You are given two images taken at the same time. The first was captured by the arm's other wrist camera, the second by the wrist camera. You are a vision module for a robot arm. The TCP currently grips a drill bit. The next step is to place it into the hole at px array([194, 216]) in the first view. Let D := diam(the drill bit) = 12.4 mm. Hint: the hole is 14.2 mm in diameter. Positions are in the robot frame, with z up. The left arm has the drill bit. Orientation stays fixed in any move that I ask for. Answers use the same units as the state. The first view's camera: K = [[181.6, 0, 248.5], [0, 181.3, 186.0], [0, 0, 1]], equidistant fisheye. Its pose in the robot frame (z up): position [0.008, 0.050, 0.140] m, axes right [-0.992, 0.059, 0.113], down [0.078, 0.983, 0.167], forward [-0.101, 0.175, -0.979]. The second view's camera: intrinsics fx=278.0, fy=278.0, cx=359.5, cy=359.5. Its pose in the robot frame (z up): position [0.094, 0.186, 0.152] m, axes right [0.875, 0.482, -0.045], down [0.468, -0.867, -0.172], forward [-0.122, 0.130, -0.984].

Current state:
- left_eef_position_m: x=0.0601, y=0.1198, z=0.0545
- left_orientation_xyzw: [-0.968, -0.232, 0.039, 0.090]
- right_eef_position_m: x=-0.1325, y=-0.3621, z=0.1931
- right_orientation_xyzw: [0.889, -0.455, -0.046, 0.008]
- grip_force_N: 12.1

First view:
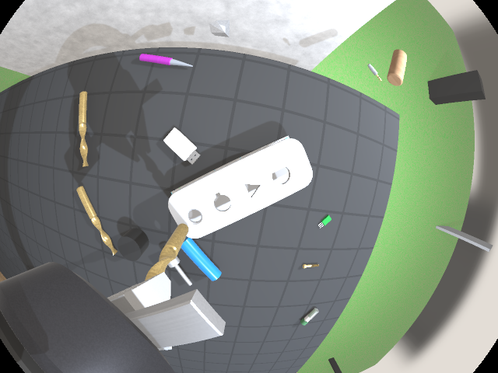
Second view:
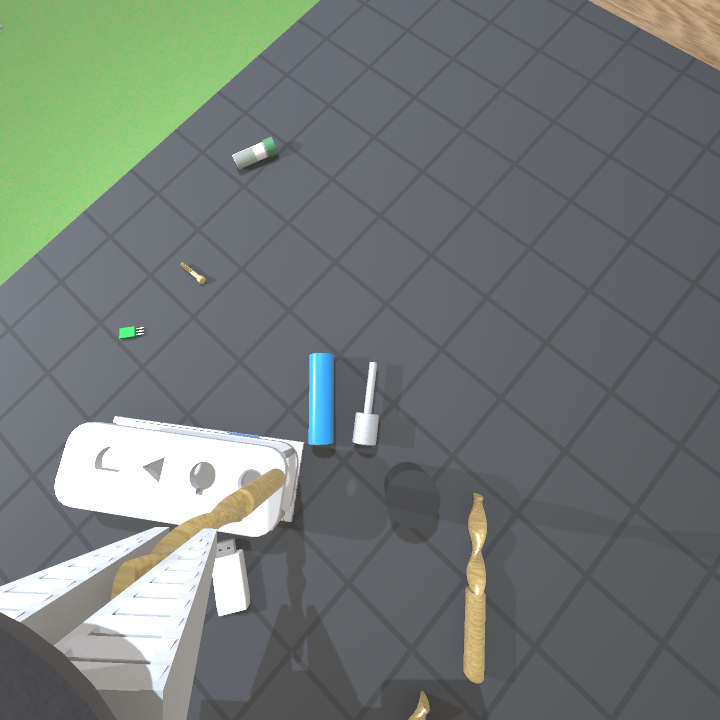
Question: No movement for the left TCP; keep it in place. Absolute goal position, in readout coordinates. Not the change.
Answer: x=0.0601, y=0.1198, z=0.0545
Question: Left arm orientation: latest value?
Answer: [-0.968, -0.232, 0.039, 0.090]
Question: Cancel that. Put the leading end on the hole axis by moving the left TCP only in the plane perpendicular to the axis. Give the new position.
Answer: x=0.0470, y=0.1085, z=0.0545
